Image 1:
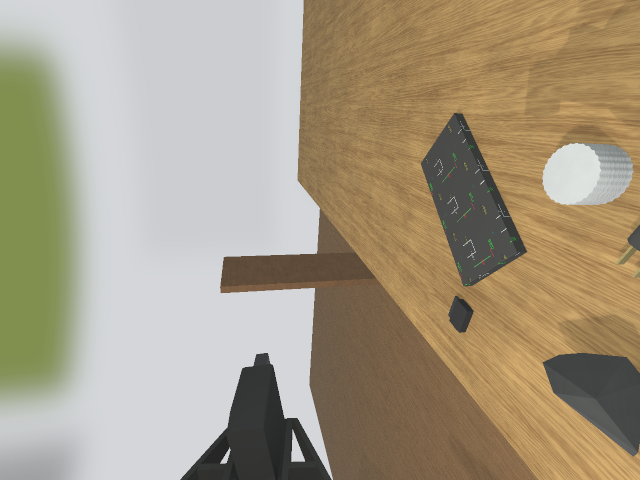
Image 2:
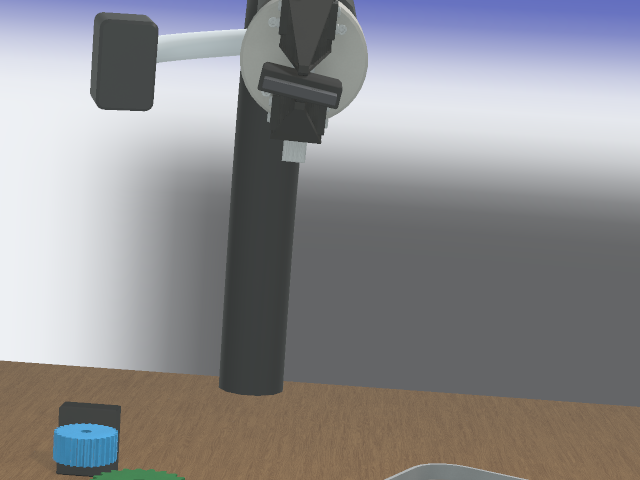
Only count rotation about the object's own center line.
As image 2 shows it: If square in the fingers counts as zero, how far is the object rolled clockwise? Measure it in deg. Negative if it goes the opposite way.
8
